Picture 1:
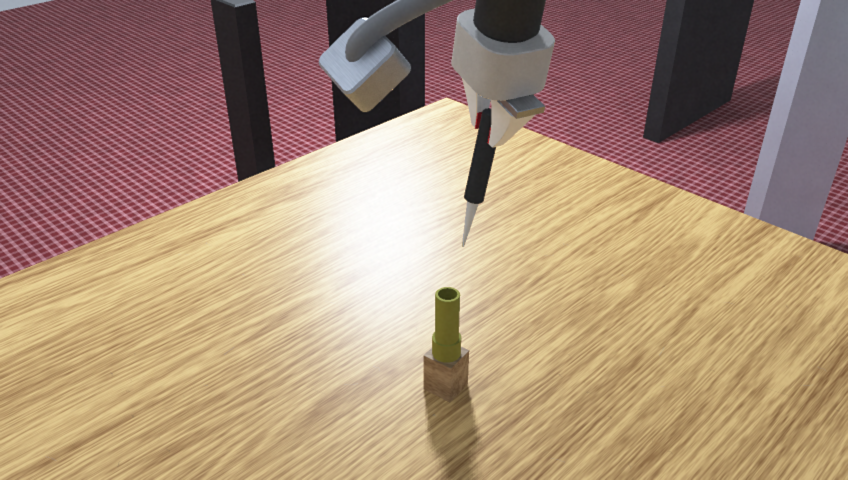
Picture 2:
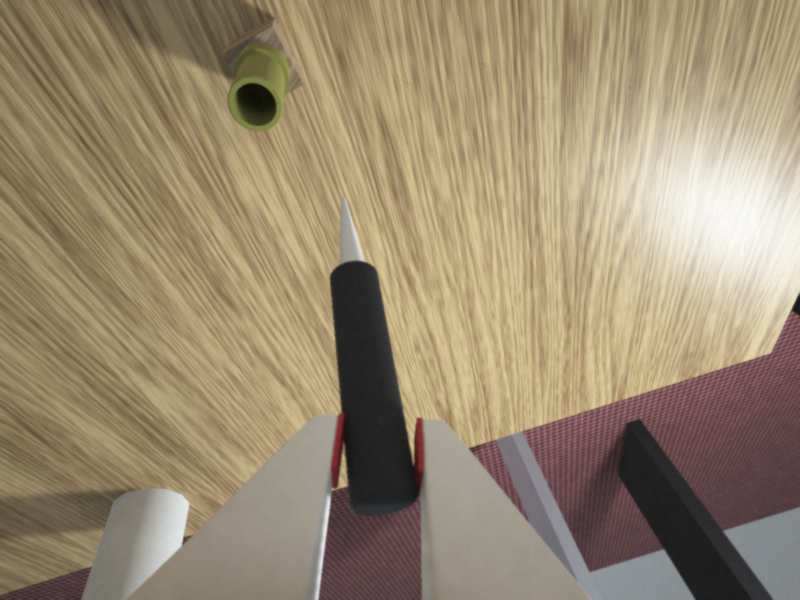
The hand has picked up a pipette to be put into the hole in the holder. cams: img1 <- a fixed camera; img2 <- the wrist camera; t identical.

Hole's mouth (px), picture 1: (447, 294)
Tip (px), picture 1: (462, 246)
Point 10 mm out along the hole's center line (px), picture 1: (447, 283)
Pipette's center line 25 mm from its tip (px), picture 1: (469, 219)
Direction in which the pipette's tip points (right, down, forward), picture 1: [-0.17, 0.86, 0.48]
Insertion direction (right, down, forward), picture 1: [0.00, 0.83, 0.55]
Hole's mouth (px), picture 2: (255, 105)
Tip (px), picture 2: (343, 198)
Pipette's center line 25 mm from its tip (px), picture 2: (349, 241)
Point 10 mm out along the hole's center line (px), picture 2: (253, 112)
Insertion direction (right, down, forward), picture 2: [-0.19, -0.61, 0.77]
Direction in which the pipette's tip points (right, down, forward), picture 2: [-0.17, -0.75, 0.64]
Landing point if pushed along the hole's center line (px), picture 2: (339, 181)
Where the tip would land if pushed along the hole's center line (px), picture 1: (462, 263)

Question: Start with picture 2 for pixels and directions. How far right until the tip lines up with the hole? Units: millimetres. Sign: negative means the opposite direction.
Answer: -31.0

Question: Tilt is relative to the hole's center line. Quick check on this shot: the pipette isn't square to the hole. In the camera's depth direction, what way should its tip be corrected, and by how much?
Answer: Away from the camera, 11°

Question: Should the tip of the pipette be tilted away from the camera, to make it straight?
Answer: Yes

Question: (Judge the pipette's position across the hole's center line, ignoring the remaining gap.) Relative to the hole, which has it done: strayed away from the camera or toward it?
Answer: away

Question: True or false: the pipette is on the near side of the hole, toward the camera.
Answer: False
